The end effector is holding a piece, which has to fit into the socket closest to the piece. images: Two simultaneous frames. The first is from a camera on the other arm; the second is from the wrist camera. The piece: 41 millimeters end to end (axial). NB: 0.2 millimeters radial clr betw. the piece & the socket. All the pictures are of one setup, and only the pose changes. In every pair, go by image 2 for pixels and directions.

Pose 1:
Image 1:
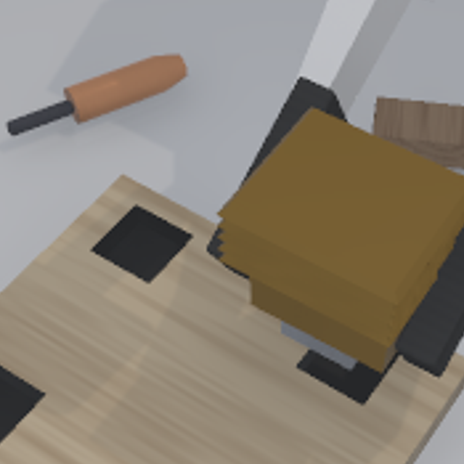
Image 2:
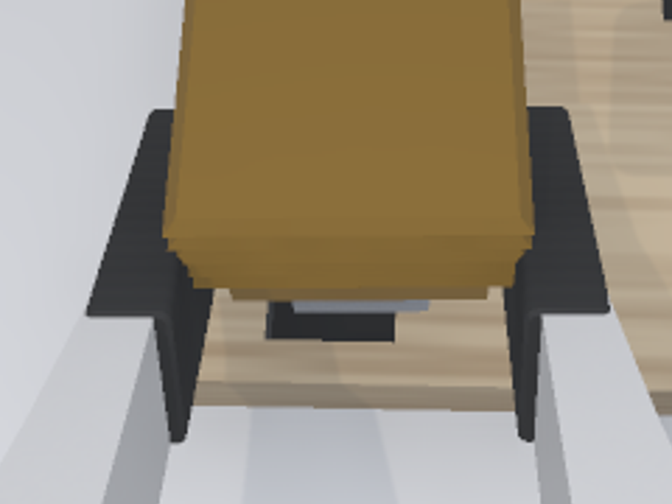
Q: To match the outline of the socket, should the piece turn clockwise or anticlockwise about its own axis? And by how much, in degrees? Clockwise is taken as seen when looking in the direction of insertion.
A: 1.6° clockwise
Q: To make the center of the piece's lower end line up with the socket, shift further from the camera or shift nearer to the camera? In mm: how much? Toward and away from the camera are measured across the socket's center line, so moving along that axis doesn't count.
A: 1 mm further
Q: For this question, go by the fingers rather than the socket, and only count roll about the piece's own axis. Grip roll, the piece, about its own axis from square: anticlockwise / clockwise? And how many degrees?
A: 0.0°
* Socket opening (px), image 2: [332, 280]
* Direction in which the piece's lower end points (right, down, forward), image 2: [0.00, 0.50, 0.87]

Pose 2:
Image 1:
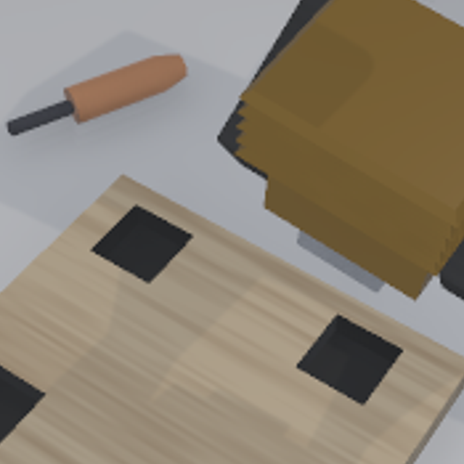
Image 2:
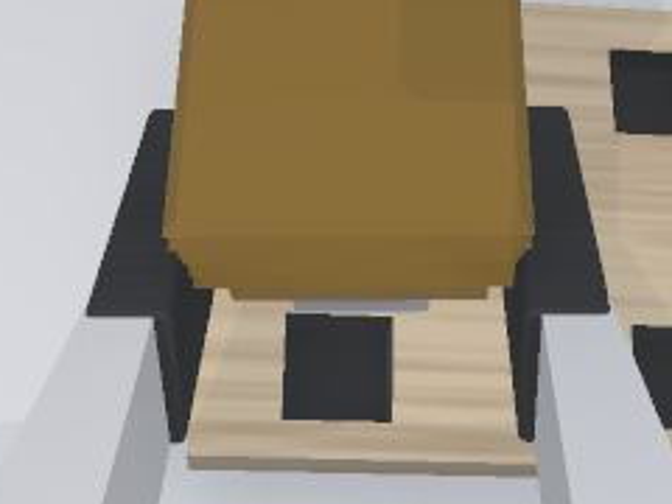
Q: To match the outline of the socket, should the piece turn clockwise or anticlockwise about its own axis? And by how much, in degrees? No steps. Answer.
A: 0.0°
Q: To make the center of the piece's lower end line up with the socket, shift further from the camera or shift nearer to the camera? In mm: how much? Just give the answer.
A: 3 mm nearer
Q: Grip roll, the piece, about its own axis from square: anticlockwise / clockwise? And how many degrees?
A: 0.0°
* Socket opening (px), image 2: [338, 366]
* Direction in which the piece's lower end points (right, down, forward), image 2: [0.00, 0.50, 0.87]
